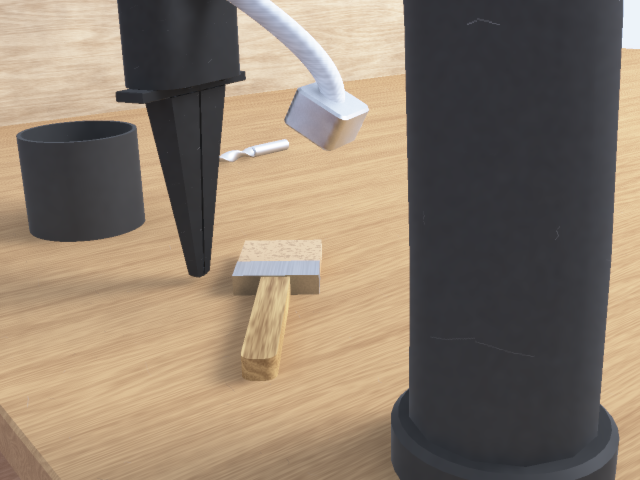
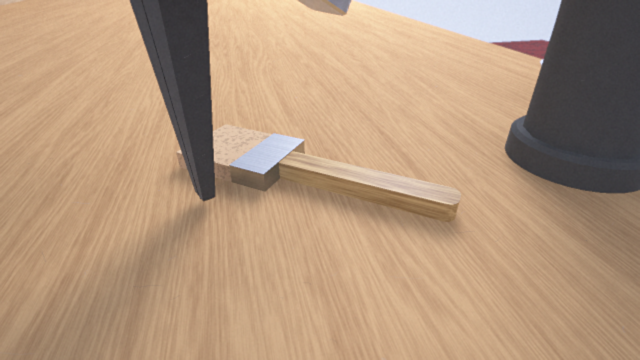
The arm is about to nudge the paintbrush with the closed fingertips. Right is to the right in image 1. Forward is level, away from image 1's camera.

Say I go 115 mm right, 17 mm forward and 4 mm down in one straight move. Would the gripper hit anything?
Yes
